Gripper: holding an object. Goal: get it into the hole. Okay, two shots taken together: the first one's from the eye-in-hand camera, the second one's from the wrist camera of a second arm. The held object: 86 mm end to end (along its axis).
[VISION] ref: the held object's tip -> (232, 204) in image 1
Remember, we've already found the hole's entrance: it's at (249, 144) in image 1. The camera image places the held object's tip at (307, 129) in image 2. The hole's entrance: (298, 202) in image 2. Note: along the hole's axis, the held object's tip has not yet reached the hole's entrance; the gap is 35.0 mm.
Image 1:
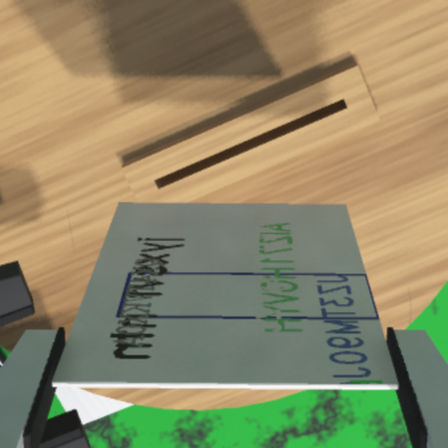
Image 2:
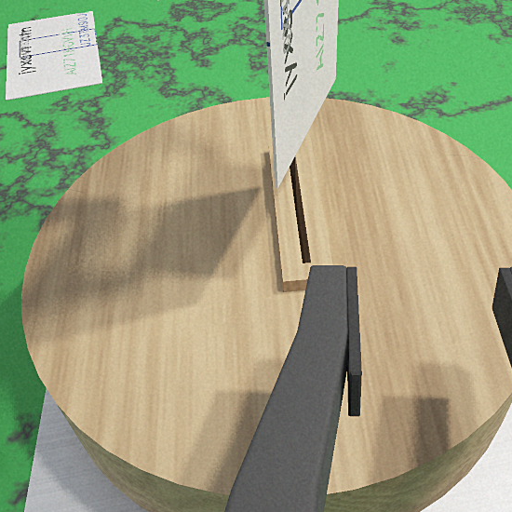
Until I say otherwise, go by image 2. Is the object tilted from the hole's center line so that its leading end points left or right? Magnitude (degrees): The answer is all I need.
0 degrees
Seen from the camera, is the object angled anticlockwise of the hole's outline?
No
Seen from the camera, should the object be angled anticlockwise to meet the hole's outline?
Yes
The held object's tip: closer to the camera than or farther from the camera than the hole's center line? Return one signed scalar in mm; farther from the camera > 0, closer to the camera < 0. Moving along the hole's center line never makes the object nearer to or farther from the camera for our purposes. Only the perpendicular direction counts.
-5.7
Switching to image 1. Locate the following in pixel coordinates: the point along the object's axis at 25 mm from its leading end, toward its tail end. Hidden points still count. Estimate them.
(230, 243)
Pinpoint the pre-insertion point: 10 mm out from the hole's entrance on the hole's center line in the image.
(249, 154)
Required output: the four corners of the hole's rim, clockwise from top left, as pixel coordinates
(153, 180), (343, 98), (347, 108), (158, 189)
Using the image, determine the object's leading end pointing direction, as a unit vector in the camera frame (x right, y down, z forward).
[0.00, -0.36, 0.93]
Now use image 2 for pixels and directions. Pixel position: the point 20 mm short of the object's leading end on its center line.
(307, 69)
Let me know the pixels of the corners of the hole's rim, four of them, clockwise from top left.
(287, 150), (294, 150), (311, 262), (302, 263)
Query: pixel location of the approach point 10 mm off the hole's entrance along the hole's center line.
(297, 180)
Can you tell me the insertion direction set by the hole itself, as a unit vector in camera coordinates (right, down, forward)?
[0.04, 0.64, 0.77]
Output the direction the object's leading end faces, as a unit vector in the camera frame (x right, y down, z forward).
[0.03, 0.64, 0.77]
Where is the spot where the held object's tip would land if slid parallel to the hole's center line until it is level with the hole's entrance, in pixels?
(308, 213)
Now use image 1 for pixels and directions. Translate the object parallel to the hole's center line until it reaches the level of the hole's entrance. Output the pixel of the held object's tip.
(234, 163)
